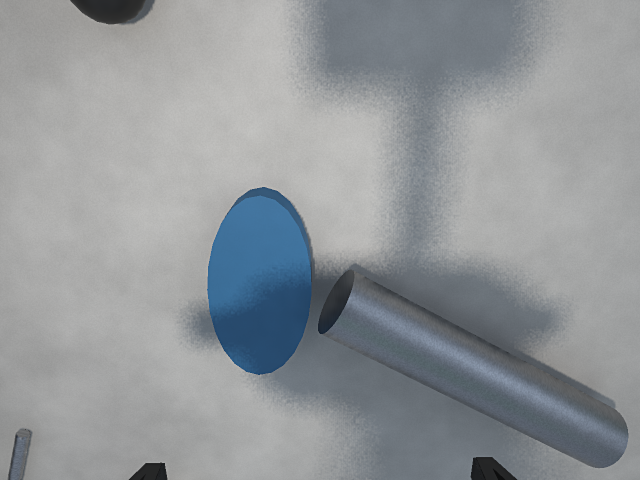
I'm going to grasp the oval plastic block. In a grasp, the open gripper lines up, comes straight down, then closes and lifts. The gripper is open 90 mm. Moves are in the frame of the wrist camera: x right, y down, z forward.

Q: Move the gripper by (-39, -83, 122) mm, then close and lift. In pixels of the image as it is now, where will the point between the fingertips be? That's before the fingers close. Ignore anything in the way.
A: (249, 212)

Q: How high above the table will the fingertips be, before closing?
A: 12 mm

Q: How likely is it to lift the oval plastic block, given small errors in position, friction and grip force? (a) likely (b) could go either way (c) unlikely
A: b

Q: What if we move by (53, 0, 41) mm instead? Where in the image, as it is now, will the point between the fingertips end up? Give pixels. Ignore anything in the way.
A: (458, 415)

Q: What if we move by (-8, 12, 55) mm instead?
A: (299, 431)

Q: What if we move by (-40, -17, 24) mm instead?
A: (204, 386)

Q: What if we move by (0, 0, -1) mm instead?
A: (319, 470)

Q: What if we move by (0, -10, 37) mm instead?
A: (319, 393)
